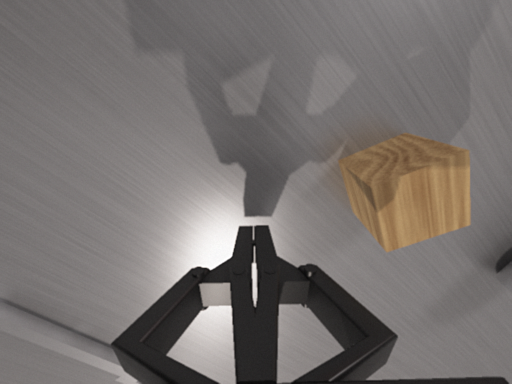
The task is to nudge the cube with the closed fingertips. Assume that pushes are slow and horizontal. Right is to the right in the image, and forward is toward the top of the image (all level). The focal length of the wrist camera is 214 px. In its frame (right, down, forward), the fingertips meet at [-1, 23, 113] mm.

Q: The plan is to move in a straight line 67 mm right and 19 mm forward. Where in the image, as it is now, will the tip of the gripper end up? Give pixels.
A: [388, 201]

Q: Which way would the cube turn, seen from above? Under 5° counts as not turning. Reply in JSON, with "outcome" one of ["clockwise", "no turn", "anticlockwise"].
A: {"outcome": "anticlockwise"}
